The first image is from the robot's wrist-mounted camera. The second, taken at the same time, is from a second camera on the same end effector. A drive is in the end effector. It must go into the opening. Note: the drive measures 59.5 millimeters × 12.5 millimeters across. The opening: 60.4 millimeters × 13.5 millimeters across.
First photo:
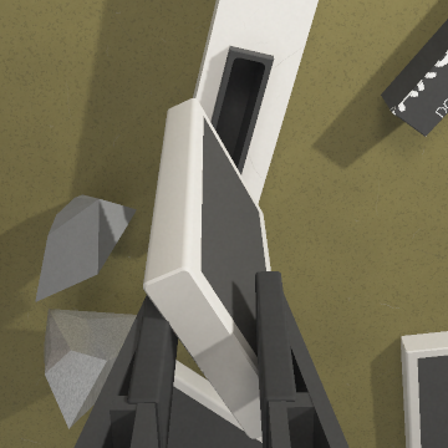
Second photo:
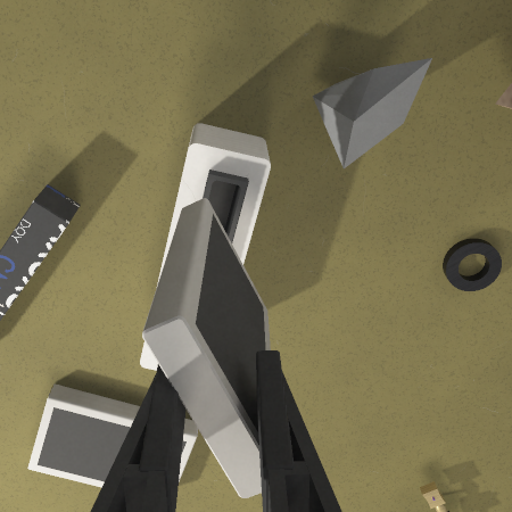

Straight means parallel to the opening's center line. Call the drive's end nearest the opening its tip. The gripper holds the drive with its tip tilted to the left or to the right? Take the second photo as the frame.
The tip is tilted to the right.

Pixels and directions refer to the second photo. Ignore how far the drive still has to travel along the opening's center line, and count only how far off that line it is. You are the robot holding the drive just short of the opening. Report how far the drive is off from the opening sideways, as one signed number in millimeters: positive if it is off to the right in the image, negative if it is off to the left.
+6.1 mm

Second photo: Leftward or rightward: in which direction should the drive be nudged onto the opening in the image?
Leftward
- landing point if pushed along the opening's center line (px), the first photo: (218, 134)
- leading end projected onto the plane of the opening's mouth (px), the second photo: (226, 233)
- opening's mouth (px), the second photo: (212, 241)
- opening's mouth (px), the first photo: (232, 125)

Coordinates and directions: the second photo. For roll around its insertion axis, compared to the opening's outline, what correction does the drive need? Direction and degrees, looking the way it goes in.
Clockwise 40°

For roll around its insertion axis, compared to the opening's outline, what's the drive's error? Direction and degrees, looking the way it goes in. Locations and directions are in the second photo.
Counterclockwise 40°
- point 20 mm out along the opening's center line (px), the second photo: (211, 261)
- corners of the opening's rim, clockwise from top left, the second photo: (213, 179), (242, 186), (212, 297), (185, 292)
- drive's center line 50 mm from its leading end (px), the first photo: (219, 249)
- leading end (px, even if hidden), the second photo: (225, 262)

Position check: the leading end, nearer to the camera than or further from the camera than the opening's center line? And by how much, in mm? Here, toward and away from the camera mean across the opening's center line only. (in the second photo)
nearer, 4.2 mm

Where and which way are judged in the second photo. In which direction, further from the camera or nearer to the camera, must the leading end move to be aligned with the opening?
further
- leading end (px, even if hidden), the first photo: (217, 164)

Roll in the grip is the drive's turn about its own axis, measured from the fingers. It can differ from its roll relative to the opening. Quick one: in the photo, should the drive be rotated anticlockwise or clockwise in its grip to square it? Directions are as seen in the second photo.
It should be rotated clockwise in its grip.

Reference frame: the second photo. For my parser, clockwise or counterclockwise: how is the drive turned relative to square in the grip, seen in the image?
counterclockwise
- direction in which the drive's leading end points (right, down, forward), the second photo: [0.03, -0.28, 0.96]

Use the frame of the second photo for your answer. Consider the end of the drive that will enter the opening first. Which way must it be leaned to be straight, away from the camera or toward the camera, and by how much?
Toward the camera, 3°
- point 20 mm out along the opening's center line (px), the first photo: (233, 147)
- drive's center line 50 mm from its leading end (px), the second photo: (220, 326)
